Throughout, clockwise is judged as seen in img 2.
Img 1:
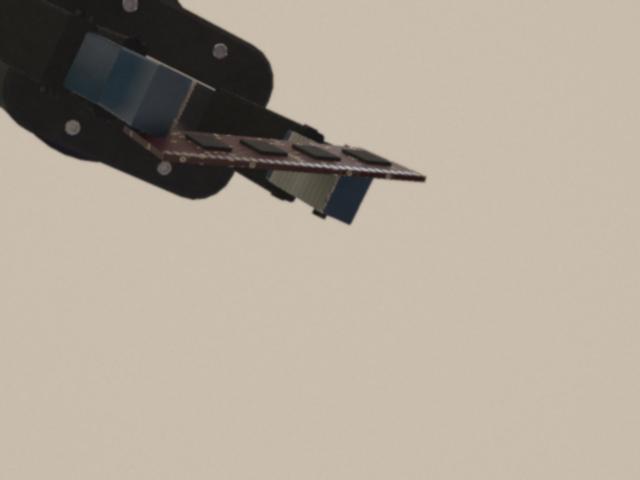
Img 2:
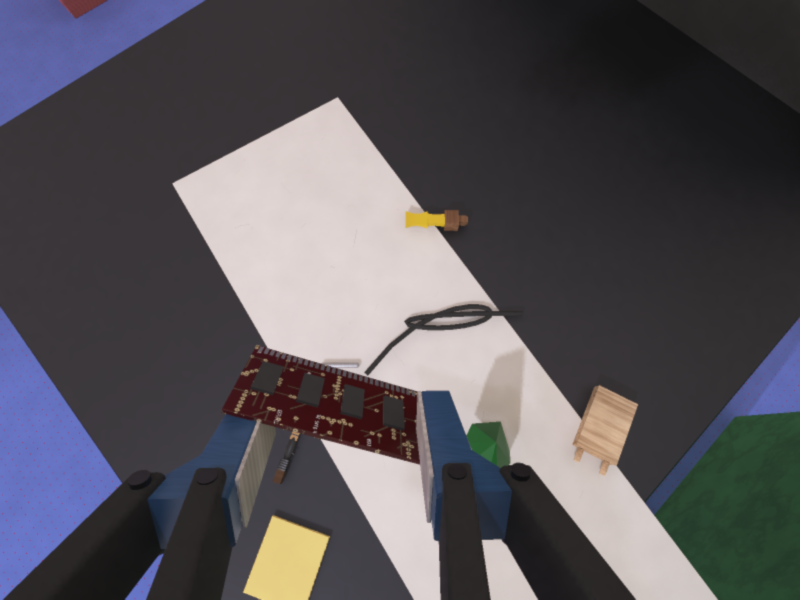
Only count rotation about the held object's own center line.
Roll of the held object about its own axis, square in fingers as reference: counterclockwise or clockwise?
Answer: clockwise
